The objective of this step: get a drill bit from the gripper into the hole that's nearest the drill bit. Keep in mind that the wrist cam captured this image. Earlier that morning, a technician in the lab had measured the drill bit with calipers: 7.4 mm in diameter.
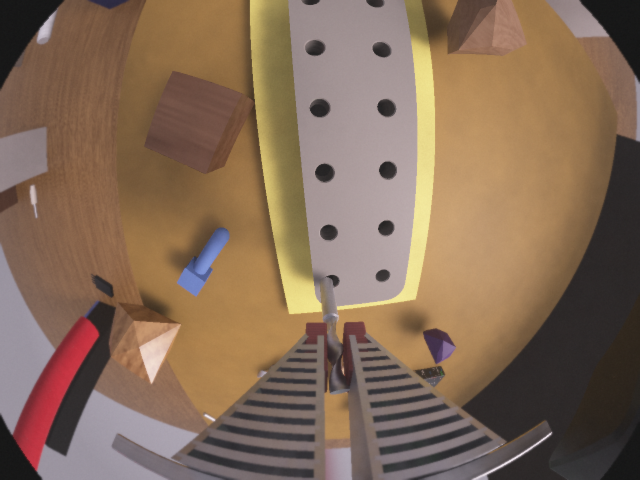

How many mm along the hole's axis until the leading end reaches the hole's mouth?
0.2 mm
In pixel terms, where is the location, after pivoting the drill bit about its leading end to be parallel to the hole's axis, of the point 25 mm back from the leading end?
[329, 312]
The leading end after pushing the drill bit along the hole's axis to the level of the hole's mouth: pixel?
[325, 281]
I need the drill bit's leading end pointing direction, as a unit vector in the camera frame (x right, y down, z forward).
[-0.06, -0.48, 0.88]
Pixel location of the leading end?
[325, 281]
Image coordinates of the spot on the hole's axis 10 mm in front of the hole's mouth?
[333, 292]
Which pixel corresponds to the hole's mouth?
[331, 281]
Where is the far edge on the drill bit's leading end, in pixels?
[326, 285]
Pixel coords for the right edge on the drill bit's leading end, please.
[331, 281]
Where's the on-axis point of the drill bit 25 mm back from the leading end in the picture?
[329, 312]
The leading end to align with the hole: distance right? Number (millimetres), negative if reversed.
3.1
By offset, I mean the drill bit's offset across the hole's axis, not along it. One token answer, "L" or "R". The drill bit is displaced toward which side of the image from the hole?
L
